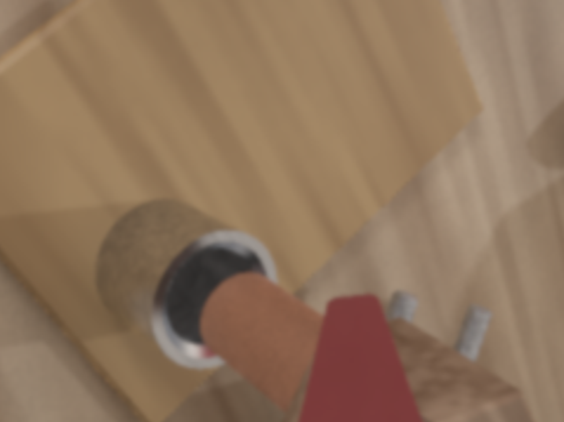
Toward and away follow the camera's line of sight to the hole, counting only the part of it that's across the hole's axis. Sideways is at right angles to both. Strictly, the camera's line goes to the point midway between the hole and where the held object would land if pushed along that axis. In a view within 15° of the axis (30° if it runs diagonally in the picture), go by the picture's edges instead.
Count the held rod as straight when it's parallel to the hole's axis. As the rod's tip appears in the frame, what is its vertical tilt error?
Tip tilted up

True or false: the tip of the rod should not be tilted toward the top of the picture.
True

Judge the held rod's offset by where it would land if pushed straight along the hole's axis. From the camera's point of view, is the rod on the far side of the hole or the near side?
The near side

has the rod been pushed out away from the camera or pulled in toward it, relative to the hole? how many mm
pulled in toward the camera, 0.7 mm
